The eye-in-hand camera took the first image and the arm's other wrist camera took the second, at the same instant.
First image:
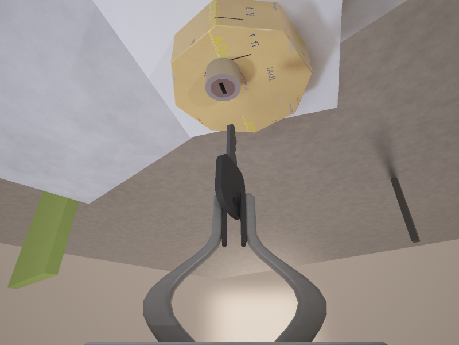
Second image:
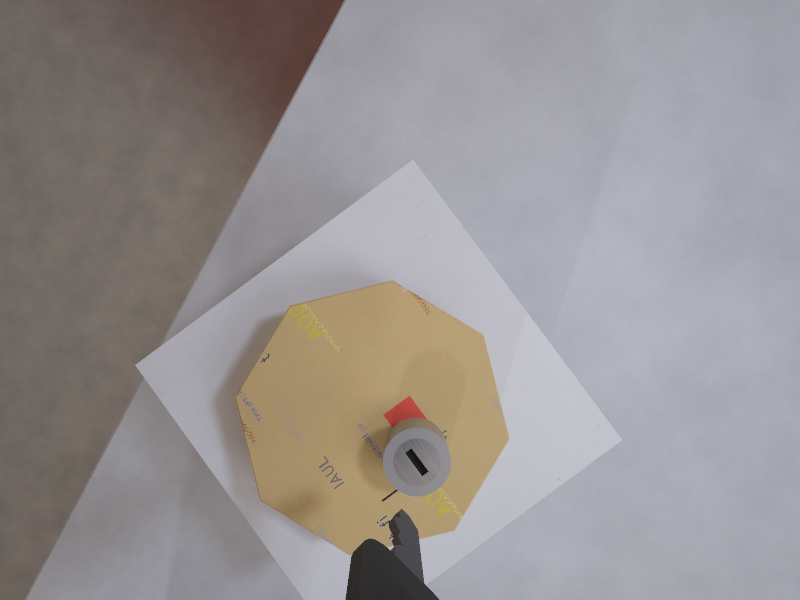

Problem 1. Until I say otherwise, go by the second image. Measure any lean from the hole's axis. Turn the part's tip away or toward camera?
away
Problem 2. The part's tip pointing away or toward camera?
toward
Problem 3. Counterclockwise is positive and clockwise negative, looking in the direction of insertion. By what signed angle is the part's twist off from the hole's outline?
+8°
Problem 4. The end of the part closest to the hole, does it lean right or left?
It leans left.
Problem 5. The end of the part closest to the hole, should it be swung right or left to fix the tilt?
It should be swung right.
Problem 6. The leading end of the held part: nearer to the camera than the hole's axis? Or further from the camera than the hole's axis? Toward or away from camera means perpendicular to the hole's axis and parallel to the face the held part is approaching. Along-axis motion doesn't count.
Further
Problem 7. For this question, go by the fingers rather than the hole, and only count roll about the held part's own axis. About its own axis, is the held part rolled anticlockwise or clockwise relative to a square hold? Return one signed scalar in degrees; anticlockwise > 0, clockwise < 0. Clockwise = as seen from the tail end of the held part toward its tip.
25
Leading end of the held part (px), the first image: (232, 125)
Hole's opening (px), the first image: (222, 88)
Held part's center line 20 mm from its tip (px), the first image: (231, 157)
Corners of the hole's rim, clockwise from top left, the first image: (218, 83), (222, 82), (227, 93), (223, 94)
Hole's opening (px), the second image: (416, 462)
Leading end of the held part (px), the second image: (402, 514)
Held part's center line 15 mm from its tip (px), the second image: (404, 550)
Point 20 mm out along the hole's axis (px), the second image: (418, 487)
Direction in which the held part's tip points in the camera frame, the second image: [-0.02, -0.04, 1.00]
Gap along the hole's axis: 28.3 mm
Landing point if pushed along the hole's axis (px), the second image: (403, 473)
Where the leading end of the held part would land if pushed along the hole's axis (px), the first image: (231, 85)
